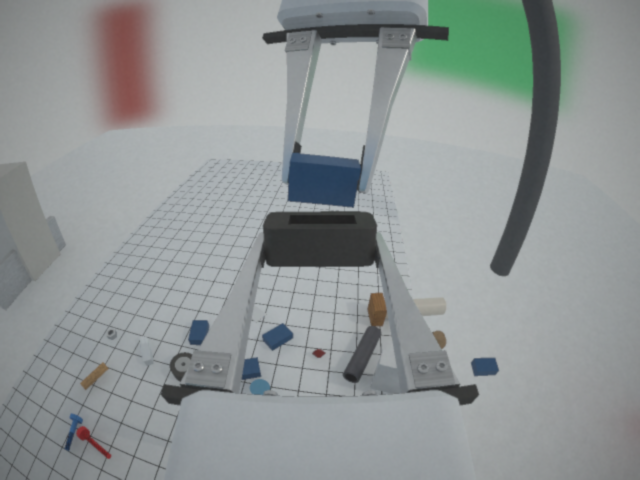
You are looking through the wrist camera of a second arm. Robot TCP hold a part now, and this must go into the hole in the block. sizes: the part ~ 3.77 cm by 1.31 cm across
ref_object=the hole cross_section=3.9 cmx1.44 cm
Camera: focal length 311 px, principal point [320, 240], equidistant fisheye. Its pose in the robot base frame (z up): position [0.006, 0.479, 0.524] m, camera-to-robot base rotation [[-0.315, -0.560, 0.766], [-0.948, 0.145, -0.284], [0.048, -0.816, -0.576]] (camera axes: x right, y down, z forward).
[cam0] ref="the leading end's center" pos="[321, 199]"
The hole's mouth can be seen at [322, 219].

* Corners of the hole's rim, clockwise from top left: [290, 215], [354, 214], [357, 223], [288, 224]
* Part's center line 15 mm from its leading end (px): [323, 175]
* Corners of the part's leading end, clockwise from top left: [289, 190], [352, 196], [353, 208], [287, 201]
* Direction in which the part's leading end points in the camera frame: [-0.10, 0.80, 0.60]
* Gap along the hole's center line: 12 mm
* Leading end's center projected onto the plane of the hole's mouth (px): [321, 217]
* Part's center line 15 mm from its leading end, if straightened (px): [321, 173]
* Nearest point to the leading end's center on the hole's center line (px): [322, 200]

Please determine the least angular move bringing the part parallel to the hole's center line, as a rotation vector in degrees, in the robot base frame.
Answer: [-2, 12, 0]

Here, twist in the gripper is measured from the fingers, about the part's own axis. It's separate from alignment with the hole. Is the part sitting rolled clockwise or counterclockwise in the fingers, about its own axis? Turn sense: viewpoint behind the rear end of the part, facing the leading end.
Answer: Counterclockwise

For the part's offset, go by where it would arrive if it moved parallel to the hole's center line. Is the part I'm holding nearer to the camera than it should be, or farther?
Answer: It's farther than it should be.

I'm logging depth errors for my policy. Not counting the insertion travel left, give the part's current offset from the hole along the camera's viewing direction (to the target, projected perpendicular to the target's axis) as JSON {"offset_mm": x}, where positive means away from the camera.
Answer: {"offset_mm": 3}

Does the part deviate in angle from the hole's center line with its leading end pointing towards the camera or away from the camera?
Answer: Away

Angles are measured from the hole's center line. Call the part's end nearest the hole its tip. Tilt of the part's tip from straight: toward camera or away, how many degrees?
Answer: Away, 11°

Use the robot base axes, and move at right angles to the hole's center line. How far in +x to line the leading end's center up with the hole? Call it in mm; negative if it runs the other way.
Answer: -3

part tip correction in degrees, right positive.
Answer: 6

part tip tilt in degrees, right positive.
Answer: -6

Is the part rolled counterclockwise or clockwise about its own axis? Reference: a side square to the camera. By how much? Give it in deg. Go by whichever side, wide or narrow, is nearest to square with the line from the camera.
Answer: 2° counterclockwise

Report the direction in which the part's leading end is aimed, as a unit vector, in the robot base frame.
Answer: [0.04, 0.04, -1.00]
